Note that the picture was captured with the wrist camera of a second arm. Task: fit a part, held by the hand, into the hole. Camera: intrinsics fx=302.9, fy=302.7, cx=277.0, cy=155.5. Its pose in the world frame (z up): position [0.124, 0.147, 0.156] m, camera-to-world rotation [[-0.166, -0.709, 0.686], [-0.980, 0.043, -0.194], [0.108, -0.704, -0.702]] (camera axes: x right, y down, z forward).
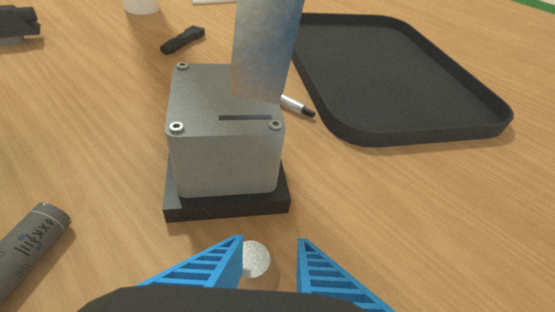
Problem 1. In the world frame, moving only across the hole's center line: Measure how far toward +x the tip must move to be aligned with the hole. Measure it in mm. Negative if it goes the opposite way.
3
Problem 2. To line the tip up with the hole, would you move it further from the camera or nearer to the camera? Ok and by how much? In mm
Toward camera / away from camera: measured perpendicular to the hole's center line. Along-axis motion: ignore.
3 mm further
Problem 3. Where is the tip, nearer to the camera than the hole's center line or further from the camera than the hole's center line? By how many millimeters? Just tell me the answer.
3 mm nearer
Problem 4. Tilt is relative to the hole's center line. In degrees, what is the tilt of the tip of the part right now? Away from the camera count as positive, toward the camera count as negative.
-3°
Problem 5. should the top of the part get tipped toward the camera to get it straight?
yes
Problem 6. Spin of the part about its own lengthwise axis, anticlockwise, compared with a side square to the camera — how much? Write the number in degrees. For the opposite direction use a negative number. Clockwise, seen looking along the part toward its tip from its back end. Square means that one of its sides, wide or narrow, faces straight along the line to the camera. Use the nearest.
-4
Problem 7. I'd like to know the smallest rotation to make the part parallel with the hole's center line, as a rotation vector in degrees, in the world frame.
[-5, -2, 0]
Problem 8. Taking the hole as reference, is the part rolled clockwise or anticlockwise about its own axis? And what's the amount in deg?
16° clockwise
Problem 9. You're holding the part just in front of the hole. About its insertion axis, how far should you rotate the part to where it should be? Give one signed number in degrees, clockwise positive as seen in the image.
-16°
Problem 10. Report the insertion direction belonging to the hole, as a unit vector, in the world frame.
[0.00, 0.00, -1.00]
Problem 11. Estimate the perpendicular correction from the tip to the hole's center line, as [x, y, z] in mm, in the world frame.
[3.2, 3.5, 0.0]
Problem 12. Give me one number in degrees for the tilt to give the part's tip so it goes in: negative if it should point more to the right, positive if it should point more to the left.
-5°
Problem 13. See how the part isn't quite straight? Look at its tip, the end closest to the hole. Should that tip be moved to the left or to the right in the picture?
Right
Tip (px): (254, 98)
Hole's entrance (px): (245, 117)
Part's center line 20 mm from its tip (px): (261, 59)
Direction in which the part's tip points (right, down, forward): [-0.19, 0.73, 0.66]
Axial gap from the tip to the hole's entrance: 13 mm
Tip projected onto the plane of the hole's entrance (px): (253, 120)
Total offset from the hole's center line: 5 mm
